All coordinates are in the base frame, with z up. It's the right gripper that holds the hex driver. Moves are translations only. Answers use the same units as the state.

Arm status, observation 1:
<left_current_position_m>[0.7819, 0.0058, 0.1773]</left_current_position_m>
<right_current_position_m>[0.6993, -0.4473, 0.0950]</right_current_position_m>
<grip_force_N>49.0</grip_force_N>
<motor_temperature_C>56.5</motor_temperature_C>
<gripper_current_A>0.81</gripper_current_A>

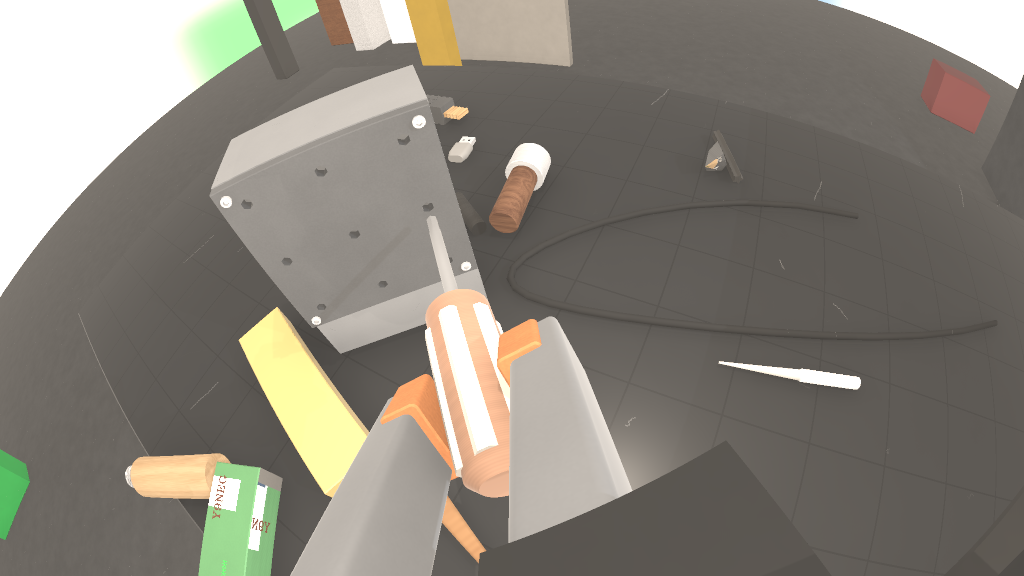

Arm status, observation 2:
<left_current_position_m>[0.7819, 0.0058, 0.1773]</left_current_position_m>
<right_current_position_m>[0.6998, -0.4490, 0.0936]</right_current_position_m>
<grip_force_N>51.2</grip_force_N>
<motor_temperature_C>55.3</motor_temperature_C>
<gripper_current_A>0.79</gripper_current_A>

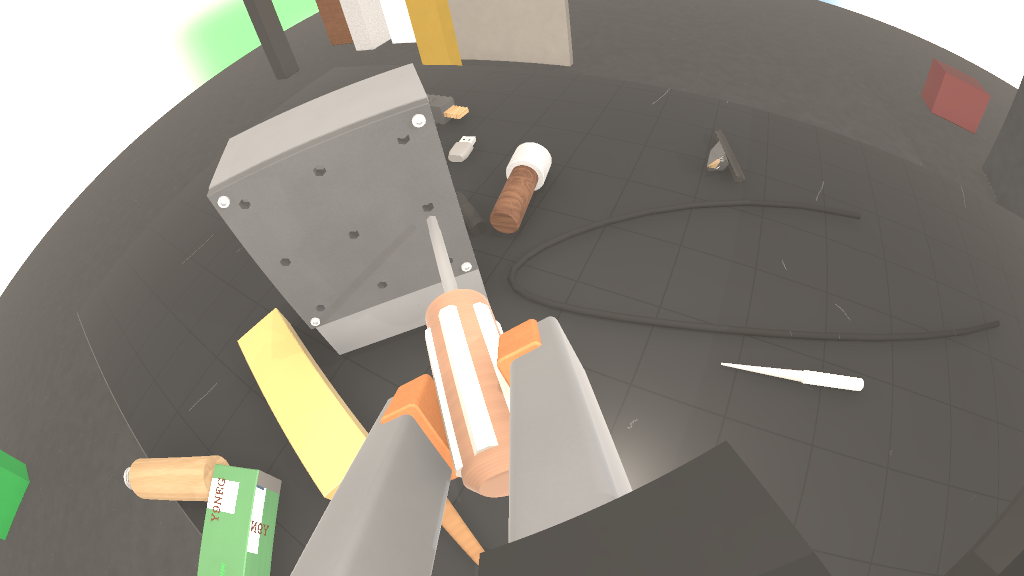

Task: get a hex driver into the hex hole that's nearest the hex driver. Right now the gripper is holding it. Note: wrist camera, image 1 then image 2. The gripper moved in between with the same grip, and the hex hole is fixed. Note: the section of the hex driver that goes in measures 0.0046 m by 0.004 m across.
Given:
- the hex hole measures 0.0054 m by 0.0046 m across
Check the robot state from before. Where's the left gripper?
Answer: [0.7819, 0.0058, 0.1773]

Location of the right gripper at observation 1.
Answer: [0.6993, -0.4473, 0.0950]
